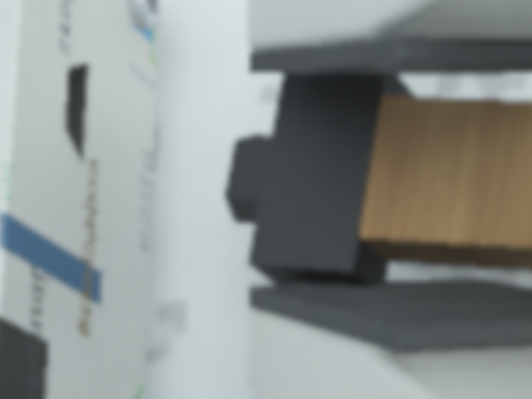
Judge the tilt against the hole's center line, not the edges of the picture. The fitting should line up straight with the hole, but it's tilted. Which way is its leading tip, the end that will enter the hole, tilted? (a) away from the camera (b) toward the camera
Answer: a

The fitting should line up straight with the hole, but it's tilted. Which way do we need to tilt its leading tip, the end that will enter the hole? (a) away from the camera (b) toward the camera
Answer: b

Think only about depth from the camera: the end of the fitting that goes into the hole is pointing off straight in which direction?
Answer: Away from the camera

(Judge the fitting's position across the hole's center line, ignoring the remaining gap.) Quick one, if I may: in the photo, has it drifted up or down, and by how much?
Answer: Down, 9 mm

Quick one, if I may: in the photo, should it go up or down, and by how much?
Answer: Up, 9 mm

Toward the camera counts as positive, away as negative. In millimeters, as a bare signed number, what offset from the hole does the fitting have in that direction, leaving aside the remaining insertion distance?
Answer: 4

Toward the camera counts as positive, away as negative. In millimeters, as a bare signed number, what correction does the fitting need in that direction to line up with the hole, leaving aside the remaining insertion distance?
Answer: -4

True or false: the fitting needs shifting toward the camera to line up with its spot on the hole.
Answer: False

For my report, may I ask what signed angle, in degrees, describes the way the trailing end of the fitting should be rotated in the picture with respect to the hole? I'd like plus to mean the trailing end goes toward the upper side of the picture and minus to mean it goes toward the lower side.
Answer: +9°

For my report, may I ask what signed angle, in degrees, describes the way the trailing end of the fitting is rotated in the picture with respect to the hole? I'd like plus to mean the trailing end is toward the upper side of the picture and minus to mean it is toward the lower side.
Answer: -9°

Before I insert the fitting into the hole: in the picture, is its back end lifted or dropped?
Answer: Dropped
